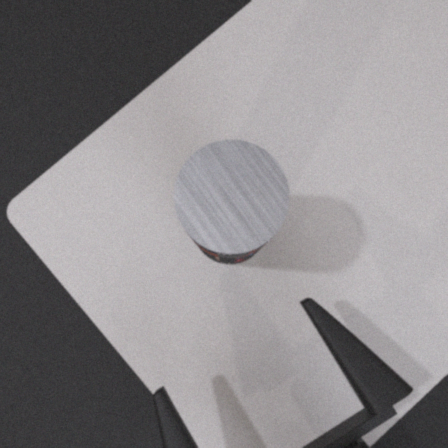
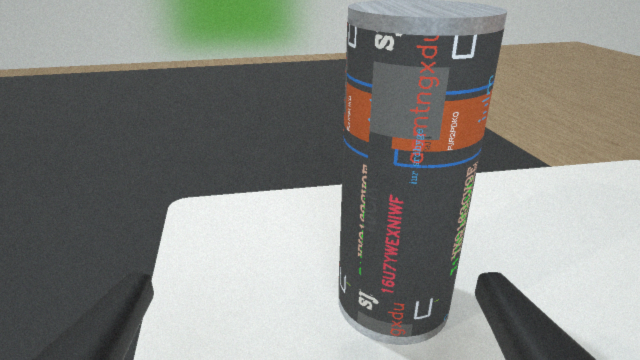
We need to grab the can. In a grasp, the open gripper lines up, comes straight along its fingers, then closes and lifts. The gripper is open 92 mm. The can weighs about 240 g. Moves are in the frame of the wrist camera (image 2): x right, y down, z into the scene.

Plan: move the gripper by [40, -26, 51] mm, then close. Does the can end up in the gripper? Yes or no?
Yes

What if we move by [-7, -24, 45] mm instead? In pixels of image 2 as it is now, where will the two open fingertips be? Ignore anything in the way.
[180, 193] and [417, 194]

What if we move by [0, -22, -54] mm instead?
[19, 228] and [598, 228]
